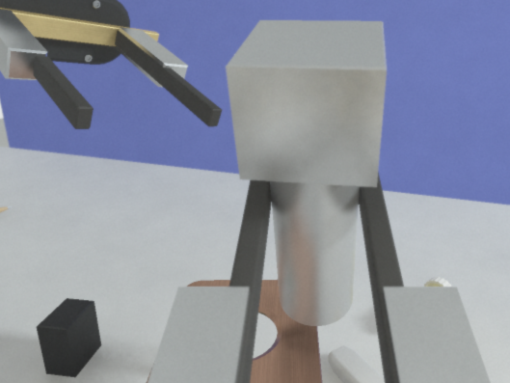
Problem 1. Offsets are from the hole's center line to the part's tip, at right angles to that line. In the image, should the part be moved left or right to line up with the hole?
Left

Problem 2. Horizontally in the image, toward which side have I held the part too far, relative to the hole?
The right.

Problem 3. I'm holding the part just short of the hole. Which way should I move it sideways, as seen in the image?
Left.

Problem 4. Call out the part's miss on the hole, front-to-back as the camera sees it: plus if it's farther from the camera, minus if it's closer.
+7 mm

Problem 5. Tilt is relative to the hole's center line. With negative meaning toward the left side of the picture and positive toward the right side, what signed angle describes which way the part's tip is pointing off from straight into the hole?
+3°

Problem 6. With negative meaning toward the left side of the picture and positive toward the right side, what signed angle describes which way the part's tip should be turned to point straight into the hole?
-3°

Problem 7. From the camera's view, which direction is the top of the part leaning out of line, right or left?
Left

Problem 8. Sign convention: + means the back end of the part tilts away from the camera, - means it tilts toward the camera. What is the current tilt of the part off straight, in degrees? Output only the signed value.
-15

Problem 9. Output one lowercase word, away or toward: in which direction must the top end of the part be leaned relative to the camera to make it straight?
away
